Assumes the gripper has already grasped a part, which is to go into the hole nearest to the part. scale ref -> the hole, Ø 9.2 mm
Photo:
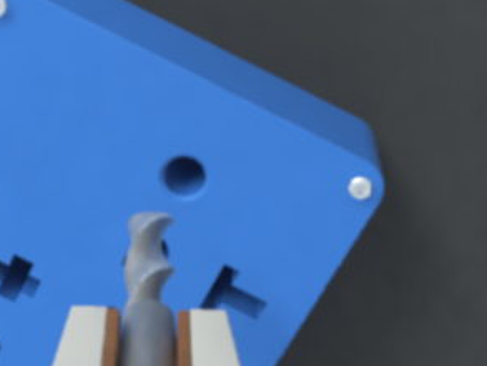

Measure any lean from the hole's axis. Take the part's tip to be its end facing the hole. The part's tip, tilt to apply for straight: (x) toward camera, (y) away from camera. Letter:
x

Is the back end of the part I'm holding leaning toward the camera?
Yes.

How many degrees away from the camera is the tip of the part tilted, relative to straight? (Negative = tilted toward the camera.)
2°

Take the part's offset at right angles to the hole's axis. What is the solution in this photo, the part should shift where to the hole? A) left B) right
B

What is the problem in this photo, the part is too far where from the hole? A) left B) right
A

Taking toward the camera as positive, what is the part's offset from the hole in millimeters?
-1 mm

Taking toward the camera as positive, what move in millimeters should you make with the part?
1 mm

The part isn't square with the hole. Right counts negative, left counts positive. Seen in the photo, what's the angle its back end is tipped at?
-6°

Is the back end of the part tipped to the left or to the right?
right
